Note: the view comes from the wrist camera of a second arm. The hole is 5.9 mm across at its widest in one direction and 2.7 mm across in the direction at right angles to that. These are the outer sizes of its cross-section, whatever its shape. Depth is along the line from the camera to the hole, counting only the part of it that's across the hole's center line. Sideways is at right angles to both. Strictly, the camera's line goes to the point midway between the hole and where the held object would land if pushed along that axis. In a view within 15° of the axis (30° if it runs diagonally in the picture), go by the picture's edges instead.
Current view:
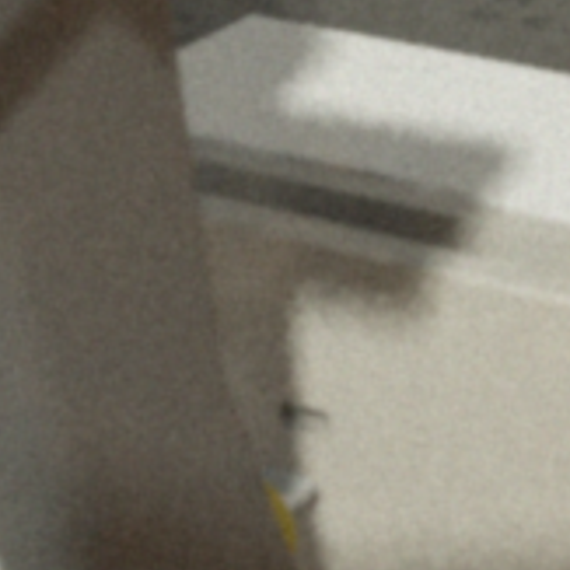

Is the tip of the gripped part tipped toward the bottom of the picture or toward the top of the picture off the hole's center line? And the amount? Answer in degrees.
down, 6°
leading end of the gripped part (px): (289, 481)
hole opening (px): (305, 419)
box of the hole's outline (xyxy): [277, 402, 333, 437]
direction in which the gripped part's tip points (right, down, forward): [0.38, -0.20, 0.90]
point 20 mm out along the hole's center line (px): (169, 534)
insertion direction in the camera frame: [0.41, -0.36, 0.84]
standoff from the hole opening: 4 mm
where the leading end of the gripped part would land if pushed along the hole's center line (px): (317, 457)
